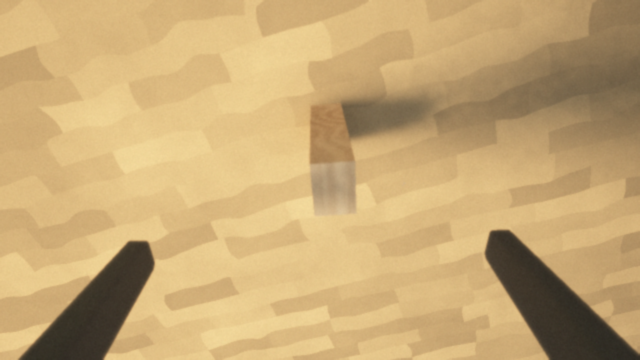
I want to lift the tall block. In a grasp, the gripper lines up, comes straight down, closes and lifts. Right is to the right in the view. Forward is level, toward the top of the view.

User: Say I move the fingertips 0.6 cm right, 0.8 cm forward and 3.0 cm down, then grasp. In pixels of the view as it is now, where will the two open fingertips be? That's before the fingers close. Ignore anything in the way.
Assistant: (197, 183) and (473, 176)

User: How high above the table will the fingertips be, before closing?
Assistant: 6.5 cm

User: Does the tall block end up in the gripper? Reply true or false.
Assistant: true

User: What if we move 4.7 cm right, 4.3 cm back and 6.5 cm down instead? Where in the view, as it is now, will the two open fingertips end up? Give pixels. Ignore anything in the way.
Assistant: (310, 236) and (504, 230)

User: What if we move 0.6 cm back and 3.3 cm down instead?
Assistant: (189, 210) and (446, 203)

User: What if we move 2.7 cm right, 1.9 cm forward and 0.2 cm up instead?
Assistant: (234, 203) and (604, 192)

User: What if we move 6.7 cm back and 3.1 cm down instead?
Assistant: (210, 322) and (426, 315)
